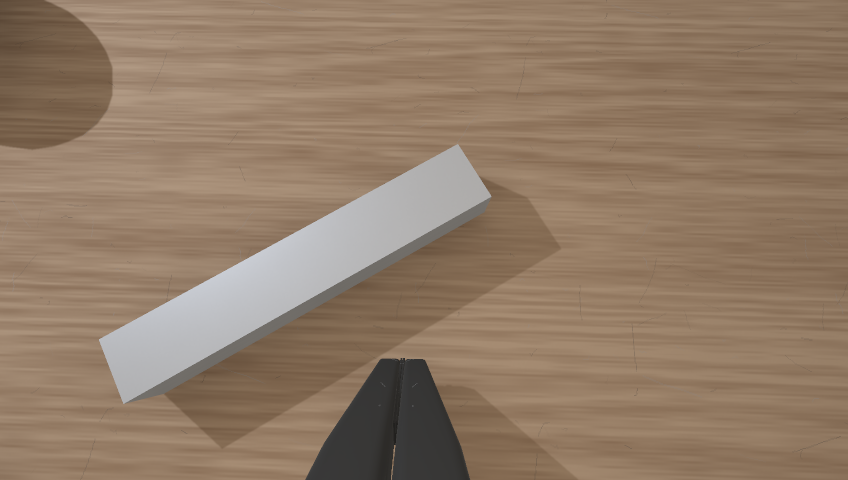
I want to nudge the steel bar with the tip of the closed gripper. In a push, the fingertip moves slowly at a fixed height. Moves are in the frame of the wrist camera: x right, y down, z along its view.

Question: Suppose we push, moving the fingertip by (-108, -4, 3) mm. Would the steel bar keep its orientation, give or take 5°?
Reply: No

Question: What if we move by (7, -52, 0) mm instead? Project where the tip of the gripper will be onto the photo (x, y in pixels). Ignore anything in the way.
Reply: (422, 224)

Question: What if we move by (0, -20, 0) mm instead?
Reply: (401, 313)

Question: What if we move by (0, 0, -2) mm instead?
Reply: (402, 369)
